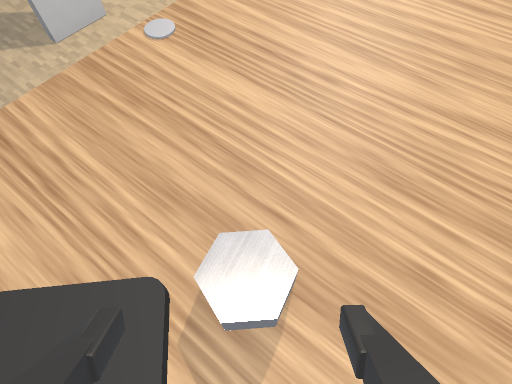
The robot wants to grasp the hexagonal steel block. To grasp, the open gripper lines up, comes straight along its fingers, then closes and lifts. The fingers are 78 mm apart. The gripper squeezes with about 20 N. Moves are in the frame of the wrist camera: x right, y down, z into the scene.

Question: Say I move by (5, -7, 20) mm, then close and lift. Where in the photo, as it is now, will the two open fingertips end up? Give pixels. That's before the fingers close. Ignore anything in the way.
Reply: (154, 284) and (338, 282)

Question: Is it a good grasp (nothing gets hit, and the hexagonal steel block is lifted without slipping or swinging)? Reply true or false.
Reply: false

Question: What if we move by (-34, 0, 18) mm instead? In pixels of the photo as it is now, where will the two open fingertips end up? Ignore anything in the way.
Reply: (59, 302) and (245, 300)

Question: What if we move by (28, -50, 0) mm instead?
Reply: (202, 182) and (417, 179)

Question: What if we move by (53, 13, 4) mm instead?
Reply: (269, 348) and (478, 345)

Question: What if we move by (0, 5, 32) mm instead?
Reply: (151, 302) and (321, 300)
